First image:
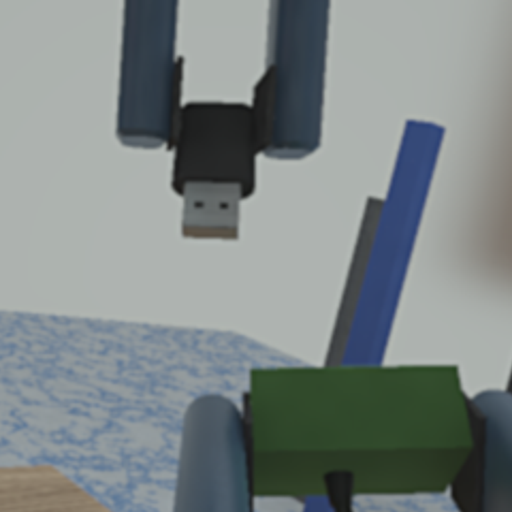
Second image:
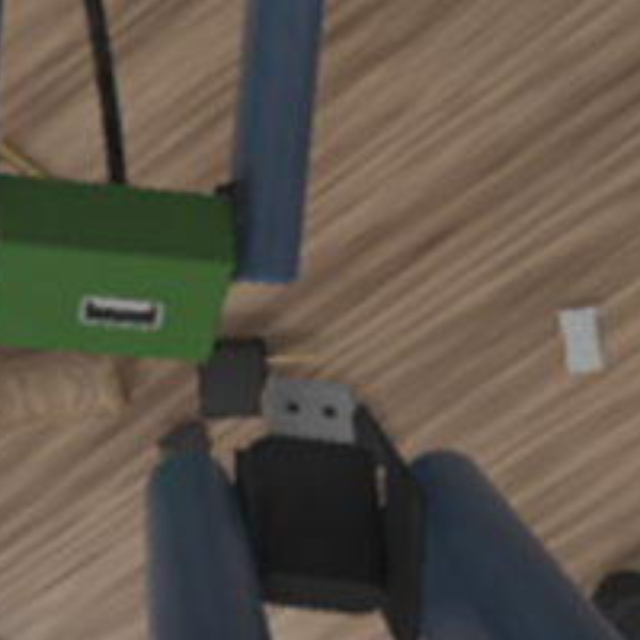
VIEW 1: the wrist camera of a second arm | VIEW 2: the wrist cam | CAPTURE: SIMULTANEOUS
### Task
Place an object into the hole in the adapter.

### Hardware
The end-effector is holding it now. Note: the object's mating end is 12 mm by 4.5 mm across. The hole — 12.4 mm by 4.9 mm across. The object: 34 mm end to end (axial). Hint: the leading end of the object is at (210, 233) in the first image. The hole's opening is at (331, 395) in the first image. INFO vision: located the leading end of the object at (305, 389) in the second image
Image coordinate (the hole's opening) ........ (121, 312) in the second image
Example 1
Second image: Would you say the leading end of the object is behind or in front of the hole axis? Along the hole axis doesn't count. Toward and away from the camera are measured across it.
in front

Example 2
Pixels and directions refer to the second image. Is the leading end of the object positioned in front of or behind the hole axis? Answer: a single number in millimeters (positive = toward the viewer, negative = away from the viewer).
11.9

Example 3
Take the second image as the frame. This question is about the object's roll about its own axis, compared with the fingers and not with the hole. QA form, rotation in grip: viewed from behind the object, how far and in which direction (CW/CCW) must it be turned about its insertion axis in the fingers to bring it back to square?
8° CCW

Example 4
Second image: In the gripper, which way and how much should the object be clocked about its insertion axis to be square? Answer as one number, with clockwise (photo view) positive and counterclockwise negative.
-8°

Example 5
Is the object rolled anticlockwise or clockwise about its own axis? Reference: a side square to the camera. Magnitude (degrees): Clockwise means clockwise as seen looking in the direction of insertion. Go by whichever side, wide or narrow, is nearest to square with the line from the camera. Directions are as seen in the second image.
clockwise, 15 degrees

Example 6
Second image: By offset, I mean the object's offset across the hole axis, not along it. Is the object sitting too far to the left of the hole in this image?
No

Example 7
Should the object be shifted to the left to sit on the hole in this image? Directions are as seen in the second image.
Yes
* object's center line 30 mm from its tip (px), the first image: (217, 127)
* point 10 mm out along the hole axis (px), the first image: (327, 352)
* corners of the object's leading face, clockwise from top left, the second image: (268, 374), (349, 384), (341, 403), (261, 393)
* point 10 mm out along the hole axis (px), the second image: (121, 357)
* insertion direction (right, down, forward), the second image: [0.00, -0.70, 0.71]
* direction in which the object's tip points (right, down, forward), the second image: [0.06, -0.69, 0.72]
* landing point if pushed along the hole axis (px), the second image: (285, 251)
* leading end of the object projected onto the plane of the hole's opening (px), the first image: (211, 356)

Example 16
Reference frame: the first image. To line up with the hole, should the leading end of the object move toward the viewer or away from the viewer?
away

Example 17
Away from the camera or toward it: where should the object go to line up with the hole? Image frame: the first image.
Away from it
